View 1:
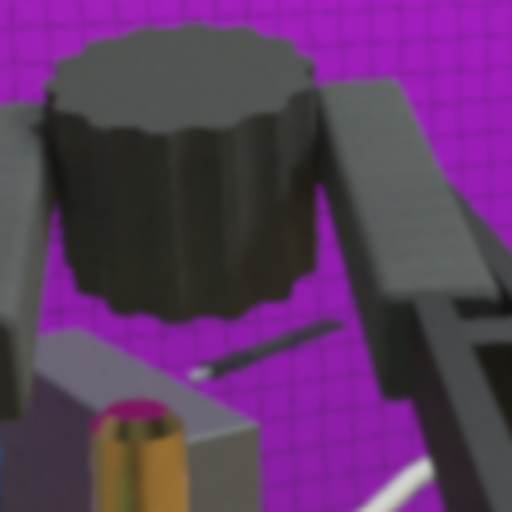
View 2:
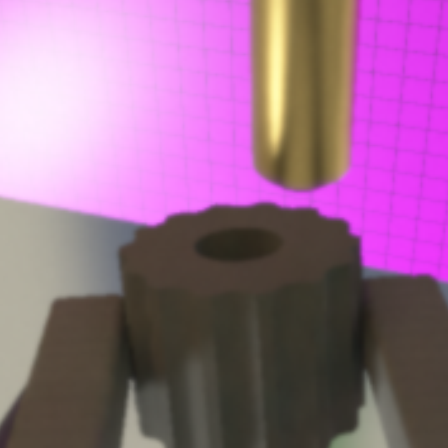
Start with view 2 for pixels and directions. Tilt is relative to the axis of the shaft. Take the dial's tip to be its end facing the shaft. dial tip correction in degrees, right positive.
3

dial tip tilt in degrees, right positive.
-3

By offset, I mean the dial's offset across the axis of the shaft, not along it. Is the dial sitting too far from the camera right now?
Yes

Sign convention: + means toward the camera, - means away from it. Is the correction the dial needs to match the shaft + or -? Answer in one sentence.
The correction is +.

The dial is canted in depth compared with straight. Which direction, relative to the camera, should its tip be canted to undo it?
Toward the camera

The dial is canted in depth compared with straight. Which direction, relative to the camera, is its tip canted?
Away from the camera

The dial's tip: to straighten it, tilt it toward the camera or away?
Toward, by 19°.

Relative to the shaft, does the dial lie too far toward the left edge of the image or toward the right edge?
It lies too far toward the left edge.

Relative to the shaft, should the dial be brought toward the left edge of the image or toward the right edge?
It should be brought toward the right edge.
